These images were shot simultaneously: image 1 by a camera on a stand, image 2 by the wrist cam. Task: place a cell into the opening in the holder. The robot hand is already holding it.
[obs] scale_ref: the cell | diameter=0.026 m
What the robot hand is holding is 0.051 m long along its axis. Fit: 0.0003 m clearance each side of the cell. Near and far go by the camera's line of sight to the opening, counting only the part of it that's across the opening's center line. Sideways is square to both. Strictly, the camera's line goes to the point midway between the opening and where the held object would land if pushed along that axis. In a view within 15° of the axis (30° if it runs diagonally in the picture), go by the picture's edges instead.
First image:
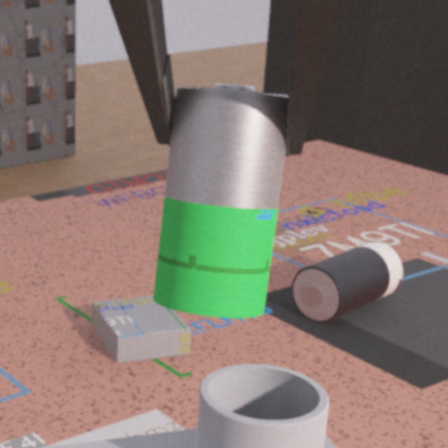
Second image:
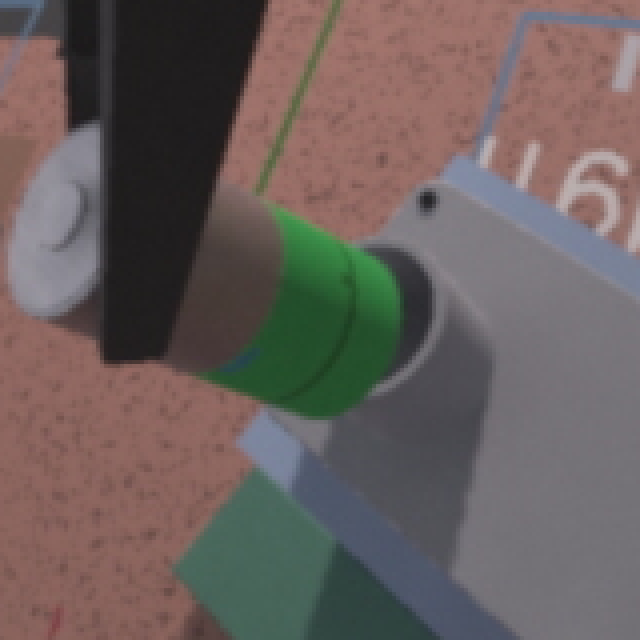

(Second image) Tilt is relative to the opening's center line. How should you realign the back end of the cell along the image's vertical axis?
Tilt it up

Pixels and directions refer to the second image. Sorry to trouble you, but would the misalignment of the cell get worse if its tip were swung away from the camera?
No

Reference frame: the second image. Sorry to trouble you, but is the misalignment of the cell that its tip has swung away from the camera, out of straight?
No

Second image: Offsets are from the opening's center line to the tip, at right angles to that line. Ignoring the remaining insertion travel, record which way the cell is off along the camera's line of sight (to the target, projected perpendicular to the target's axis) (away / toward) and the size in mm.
Toward, 13 mm

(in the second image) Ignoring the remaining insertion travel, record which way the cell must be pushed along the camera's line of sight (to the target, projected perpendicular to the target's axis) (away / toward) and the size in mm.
Away, 13 mm

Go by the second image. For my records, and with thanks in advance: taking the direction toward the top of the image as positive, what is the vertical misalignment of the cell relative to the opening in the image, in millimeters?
-5 mm

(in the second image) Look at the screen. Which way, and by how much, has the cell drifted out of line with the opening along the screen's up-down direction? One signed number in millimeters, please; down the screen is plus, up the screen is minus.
+5 mm

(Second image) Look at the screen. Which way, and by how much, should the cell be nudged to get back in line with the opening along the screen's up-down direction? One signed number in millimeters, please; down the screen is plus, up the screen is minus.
-5 mm
